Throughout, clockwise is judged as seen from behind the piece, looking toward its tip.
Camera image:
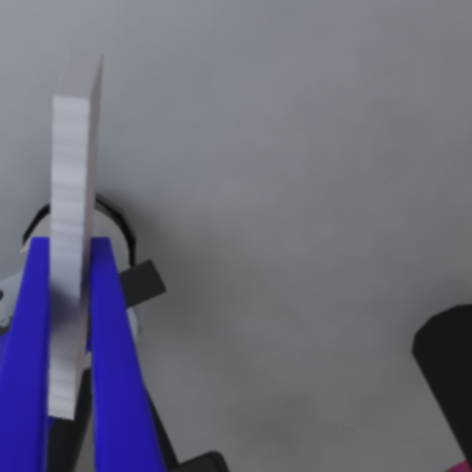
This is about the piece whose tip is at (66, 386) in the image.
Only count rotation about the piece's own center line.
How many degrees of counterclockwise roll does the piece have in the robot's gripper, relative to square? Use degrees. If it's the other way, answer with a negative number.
-10
